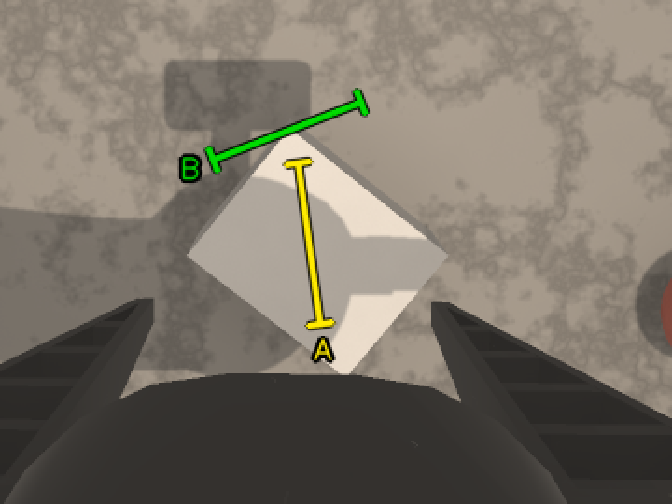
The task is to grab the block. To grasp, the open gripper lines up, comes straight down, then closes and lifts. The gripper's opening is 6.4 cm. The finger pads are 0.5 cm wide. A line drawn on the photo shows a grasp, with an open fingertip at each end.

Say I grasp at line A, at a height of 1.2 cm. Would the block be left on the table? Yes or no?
Yes
